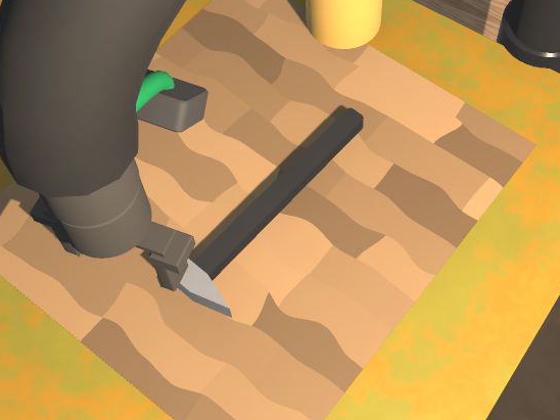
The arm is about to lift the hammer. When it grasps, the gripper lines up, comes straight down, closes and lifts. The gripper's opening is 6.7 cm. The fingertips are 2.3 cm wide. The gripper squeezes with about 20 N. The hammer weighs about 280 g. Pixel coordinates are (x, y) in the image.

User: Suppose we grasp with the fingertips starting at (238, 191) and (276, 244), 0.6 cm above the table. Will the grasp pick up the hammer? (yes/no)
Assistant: yes
